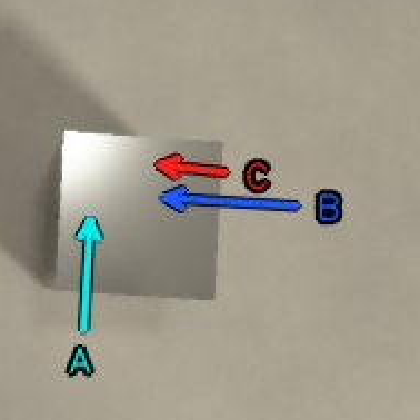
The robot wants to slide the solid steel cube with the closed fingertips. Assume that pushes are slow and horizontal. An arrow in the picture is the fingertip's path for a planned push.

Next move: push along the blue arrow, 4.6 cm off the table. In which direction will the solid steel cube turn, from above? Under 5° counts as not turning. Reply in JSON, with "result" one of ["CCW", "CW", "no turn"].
{"result": "CCW"}
